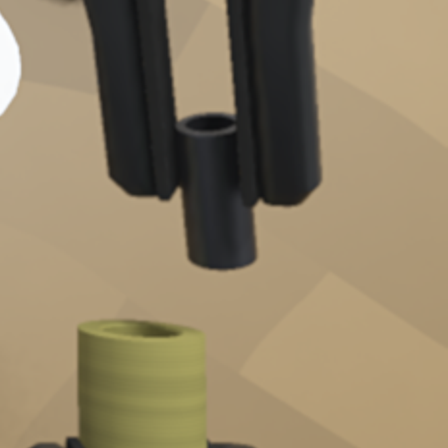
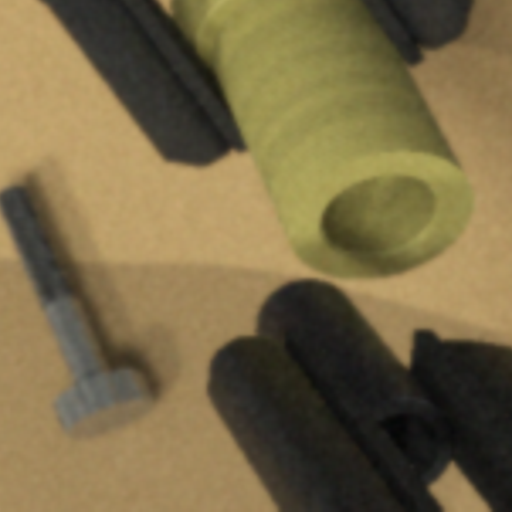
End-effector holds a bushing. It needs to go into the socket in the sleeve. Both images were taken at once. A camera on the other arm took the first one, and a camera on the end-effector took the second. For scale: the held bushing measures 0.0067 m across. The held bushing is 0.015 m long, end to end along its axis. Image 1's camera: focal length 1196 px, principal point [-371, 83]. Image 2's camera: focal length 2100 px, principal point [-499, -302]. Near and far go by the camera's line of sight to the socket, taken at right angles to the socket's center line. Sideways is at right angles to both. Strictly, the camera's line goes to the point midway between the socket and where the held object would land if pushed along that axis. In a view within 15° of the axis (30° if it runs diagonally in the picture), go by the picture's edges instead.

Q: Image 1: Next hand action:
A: Swing the bushing's rear end 4 degrees right and 21 degrees farther from the camera, pivoting on its leading end. Shift the bushing 8 mm left and 1 mm farther from the camera. Then slide it straight in.
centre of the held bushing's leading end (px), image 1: [221, 255]
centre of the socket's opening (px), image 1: [140, 330]
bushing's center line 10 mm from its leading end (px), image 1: [213, 167]
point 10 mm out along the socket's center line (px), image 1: [139, 237]
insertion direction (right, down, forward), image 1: [0.00, 1.00, -0.02]
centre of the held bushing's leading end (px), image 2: [305, 324]
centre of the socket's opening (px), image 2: [380, 217]
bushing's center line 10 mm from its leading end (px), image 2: [367, 405]
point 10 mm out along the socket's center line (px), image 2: [436, 332]
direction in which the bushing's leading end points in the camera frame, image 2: [0.00, -0.20, 0.98]
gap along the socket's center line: 9 mm
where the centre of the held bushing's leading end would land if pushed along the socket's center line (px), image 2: [264, 227]
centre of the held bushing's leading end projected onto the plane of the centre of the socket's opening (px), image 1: [222, 338]
